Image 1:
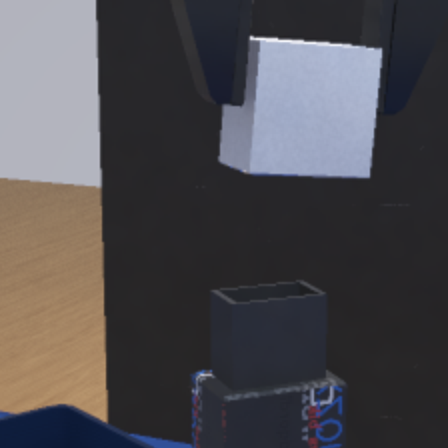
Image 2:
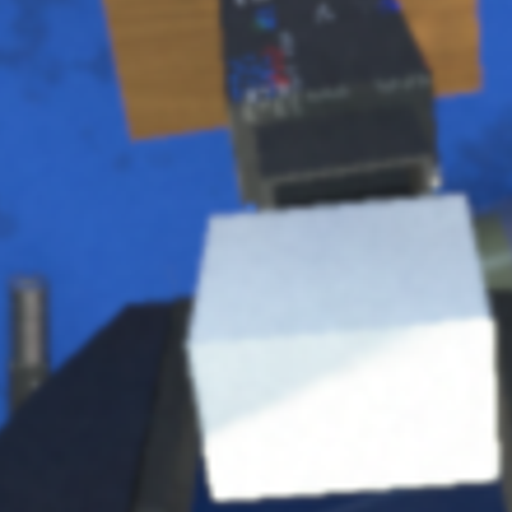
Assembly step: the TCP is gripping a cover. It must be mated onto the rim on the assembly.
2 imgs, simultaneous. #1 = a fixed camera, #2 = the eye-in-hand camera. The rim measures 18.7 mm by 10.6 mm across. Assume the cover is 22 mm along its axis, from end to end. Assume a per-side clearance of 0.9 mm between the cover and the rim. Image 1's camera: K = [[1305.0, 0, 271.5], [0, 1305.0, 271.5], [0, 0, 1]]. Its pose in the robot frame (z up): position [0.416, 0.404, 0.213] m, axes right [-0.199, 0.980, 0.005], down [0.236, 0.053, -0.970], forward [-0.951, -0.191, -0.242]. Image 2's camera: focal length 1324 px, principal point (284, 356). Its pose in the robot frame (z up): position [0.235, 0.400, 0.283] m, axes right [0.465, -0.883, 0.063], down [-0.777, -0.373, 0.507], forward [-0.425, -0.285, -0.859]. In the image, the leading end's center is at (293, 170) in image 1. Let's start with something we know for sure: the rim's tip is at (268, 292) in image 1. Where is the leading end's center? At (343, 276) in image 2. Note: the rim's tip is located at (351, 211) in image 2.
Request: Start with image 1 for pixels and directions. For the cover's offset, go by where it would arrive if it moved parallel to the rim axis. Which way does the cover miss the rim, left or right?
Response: right
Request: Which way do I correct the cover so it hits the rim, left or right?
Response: left
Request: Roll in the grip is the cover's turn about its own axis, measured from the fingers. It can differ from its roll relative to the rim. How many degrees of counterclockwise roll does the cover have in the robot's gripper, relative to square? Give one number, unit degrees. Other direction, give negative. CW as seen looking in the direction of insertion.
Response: 4.0
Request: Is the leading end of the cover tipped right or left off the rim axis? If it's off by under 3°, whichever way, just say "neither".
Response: left
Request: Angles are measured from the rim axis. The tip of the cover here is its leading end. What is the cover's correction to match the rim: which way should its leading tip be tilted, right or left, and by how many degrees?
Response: Right, 4.6 degrees
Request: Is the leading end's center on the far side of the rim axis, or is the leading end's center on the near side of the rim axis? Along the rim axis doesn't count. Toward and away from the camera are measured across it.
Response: near side
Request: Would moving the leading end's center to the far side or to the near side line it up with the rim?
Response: far side
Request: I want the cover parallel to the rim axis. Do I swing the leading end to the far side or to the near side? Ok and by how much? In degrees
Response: 2.8° to the far side
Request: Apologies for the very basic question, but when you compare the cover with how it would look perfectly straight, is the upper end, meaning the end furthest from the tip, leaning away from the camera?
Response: Yes
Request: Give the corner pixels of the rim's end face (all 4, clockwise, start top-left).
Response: (210, 290), (302, 280), (327, 294), (232, 304)
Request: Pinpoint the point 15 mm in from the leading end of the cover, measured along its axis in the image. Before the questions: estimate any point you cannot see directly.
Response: (301, 85)
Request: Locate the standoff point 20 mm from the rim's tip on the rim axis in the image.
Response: (269, 184)
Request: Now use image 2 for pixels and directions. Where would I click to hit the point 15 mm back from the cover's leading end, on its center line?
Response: (345, 362)
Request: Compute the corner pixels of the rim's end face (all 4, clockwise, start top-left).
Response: (260, 179), (432, 154), (439, 243), (273, 266)
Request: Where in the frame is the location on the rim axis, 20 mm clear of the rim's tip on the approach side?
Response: (373, 297)
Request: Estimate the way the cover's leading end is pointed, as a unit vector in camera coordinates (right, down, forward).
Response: [0.03, -0.53, 0.85]
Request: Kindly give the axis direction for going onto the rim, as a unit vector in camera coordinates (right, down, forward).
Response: [-0.06, -0.51, 0.86]
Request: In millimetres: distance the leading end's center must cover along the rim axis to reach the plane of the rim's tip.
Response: 23.1 mm
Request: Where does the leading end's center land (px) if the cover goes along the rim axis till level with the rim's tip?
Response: (321, 178)
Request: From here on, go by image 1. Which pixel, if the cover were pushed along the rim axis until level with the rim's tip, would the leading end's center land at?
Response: (292, 296)
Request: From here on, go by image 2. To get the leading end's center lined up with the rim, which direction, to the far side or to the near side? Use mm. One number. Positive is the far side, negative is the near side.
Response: 4.6
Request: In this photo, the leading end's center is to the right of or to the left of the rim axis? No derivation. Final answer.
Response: left
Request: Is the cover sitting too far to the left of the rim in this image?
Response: Yes
